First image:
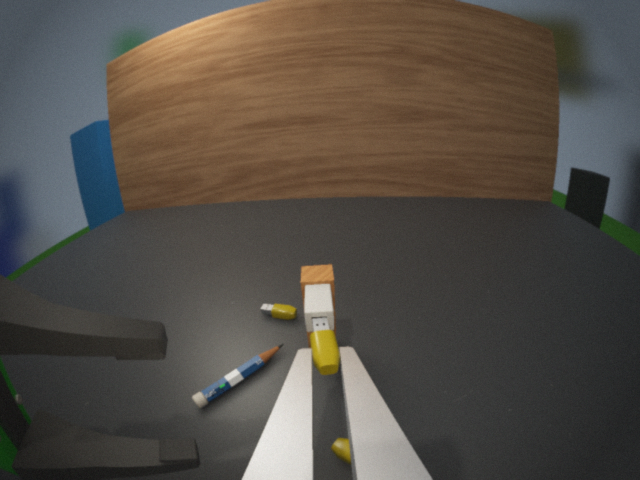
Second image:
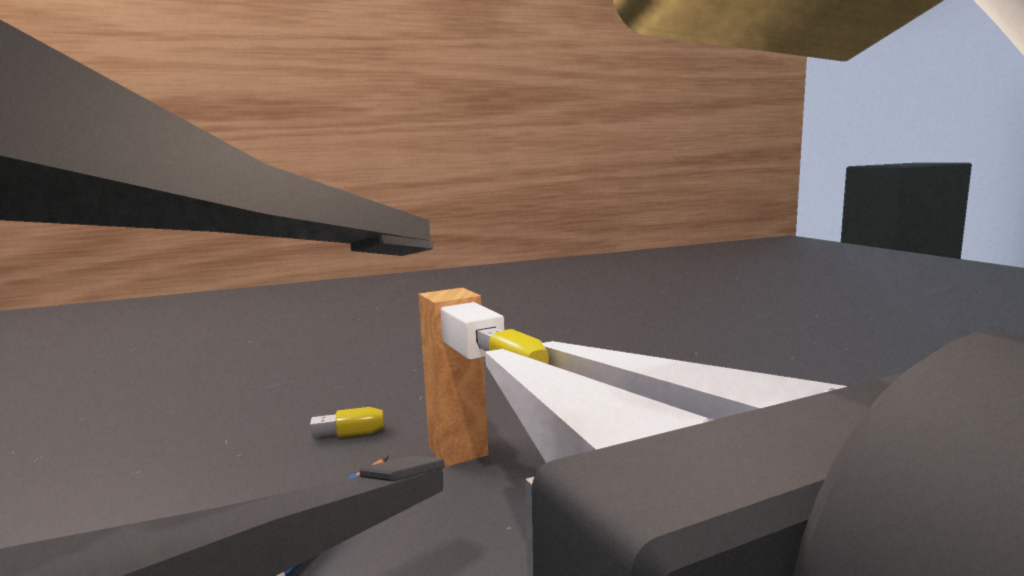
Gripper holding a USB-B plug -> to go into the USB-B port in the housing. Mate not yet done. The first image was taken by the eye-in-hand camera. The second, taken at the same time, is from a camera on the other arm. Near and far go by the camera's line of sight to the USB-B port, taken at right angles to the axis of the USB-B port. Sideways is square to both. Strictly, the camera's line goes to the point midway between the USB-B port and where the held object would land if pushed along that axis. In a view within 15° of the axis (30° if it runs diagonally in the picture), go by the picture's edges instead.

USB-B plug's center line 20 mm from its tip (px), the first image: (324,348)

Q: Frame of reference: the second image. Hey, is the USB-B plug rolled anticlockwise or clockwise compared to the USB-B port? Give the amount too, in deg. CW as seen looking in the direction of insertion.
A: clockwise, 2°

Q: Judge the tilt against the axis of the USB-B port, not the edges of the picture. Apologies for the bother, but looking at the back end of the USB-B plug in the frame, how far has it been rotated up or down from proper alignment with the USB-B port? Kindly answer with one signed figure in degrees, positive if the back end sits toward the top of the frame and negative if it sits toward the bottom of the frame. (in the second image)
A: +3°

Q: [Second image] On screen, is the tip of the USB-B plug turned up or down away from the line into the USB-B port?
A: down
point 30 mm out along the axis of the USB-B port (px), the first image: (321,363)
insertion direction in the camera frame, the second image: [-0.45, -0.17, 0.88]
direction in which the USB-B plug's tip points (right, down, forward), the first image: [-0.13, -0.38, 0.91]
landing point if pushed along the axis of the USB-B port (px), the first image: (319,322)
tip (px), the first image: (319,322)

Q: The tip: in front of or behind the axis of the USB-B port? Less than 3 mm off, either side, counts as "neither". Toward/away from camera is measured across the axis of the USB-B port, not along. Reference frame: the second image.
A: neither

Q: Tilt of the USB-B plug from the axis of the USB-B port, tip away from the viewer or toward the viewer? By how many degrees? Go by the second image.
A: toward, 4°

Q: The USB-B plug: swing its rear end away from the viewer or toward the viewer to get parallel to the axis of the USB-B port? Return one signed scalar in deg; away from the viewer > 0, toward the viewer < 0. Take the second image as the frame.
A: -4
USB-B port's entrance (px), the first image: (319,321)
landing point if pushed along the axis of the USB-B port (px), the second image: (485,338)
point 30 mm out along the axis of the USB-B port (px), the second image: (523,359)
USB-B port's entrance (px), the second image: (486,337)
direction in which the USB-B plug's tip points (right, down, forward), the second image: [-0.53, -0.15, 0.83]
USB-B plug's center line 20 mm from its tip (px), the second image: (515,350)
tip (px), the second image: (486,338)
